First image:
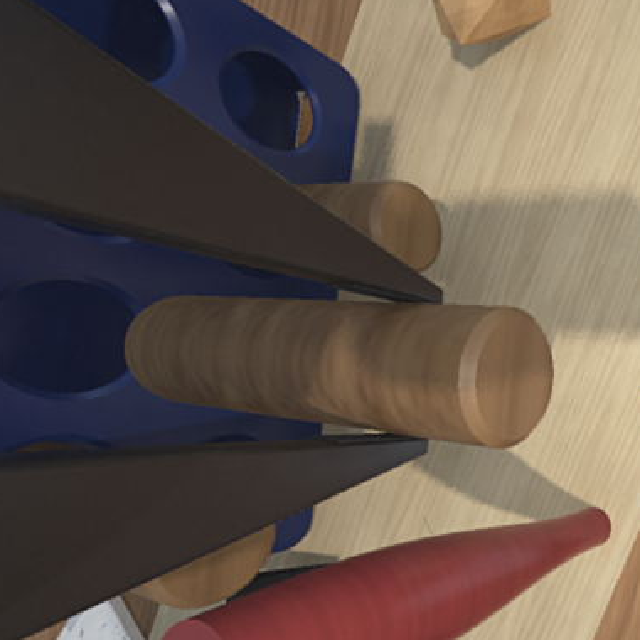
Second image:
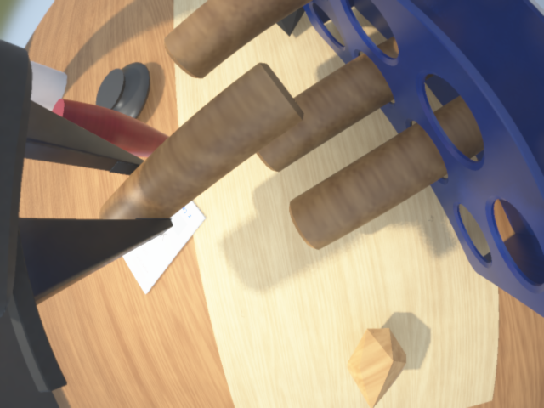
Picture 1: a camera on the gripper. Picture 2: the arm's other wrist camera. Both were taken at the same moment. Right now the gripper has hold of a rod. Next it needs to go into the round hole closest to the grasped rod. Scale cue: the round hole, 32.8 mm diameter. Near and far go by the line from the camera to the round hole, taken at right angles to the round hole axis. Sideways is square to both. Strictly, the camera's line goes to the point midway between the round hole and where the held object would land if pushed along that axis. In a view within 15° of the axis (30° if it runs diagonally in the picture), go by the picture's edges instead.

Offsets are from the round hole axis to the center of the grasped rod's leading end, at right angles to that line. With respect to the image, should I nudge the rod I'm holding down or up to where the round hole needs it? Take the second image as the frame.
up
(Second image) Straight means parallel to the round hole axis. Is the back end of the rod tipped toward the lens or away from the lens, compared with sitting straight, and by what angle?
Toward the lens, 2°
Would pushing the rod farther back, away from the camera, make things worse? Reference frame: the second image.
Yes
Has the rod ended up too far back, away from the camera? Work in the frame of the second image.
Yes
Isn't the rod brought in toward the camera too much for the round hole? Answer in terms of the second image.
No
